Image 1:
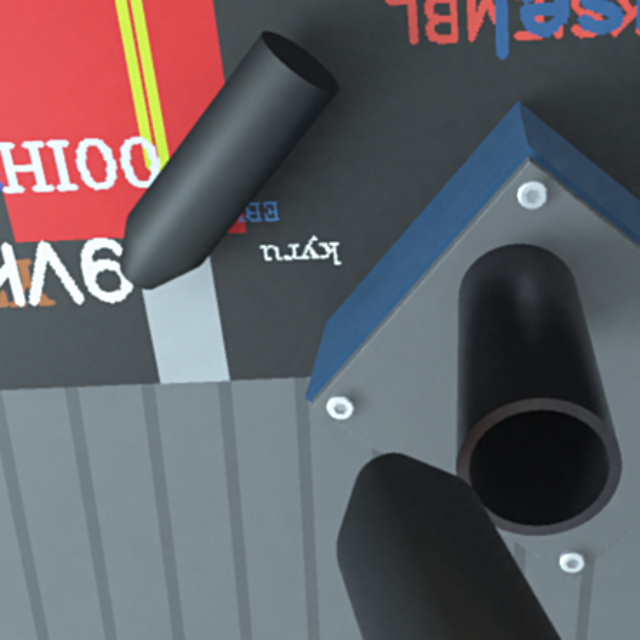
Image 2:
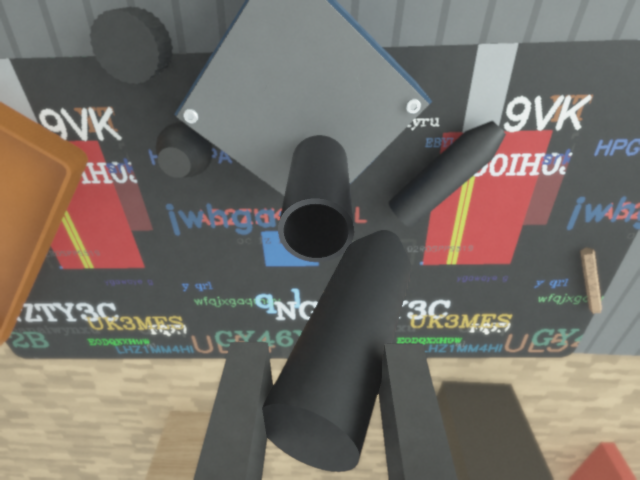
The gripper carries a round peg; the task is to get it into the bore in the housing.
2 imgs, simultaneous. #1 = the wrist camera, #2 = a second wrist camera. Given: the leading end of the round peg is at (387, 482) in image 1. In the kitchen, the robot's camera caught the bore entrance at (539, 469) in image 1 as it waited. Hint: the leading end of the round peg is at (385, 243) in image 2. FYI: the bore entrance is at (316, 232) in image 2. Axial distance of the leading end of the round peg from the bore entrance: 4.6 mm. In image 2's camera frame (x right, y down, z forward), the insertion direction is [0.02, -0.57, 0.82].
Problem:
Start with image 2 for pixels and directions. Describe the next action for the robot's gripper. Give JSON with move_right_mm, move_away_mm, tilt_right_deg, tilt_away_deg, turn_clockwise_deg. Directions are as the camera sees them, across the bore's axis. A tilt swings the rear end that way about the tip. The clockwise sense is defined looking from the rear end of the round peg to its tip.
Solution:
{"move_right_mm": -25.6, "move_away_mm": -4.3, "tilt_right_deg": 19, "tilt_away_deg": 1, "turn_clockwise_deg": 0}
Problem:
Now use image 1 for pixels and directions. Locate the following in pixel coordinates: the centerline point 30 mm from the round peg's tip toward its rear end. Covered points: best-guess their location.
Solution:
(443, 606)
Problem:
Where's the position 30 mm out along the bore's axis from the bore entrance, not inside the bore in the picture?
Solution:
(554, 599)
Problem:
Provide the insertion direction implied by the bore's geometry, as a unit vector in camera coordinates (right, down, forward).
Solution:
[-0.02, -0.38, 0.93]
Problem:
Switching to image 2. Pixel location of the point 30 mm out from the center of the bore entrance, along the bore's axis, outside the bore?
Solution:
(313, 284)
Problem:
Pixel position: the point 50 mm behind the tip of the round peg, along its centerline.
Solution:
(344, 344)
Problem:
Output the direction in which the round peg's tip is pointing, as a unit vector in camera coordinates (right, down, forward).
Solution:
[0.35, -0.54, 0.76]
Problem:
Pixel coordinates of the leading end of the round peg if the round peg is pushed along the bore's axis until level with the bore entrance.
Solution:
(384, 236)
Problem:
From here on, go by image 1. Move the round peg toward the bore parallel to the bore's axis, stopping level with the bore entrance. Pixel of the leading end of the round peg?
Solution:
(389, 465)
